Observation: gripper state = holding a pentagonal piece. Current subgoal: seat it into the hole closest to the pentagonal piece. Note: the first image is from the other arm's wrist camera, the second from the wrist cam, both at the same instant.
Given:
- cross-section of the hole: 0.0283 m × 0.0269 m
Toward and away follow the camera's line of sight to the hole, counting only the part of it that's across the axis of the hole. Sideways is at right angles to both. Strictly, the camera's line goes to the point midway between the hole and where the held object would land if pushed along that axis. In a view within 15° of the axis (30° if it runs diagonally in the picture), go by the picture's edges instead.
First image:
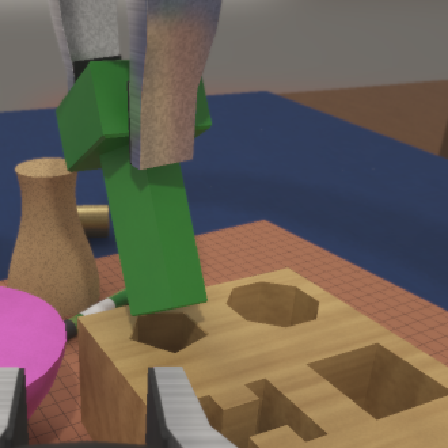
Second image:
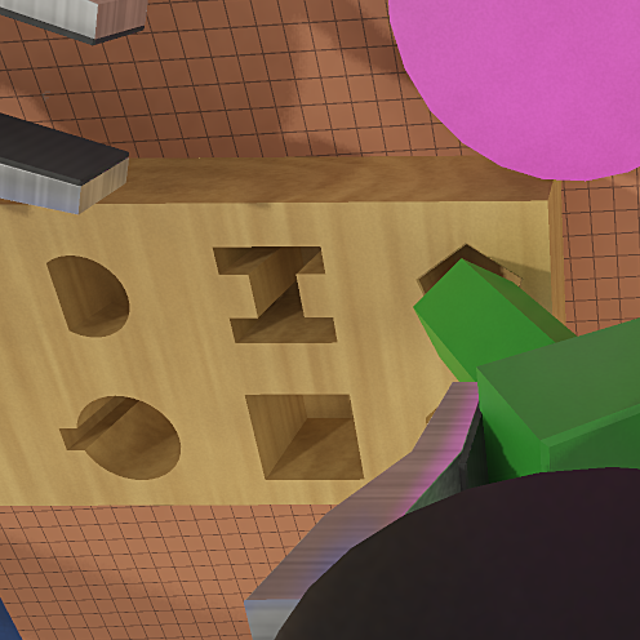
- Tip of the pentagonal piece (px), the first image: (167, 309)
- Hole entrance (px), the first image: (166, 329)
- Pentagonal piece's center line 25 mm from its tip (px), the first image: (154, 242)
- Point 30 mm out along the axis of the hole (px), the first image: (169, 256)
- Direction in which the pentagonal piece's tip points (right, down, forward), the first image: [0.19, 0.98, -0.05]
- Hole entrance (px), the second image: (470, 295)
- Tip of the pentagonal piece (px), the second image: (465, 308)
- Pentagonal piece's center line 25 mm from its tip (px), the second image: (504, 349)
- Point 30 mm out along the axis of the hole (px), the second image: (448, 346)
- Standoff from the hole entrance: 8.6 mm
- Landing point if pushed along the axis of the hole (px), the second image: (470, 295)
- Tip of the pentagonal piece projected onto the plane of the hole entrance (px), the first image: (167, 329)
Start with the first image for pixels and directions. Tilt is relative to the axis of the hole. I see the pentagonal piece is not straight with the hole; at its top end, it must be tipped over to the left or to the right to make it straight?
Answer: It must be tipped to the right.
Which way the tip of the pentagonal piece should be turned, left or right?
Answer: It should be turned to the left.
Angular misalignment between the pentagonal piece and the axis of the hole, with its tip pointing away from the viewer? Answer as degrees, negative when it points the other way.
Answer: -29.6
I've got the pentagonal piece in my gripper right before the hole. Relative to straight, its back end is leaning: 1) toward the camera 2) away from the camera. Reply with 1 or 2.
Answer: 2
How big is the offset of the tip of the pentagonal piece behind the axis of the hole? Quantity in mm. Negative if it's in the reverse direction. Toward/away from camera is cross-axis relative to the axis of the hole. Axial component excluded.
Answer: 0.0
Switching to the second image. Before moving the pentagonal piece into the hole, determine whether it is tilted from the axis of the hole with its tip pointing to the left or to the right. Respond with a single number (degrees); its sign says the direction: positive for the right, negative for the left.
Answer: -29.8
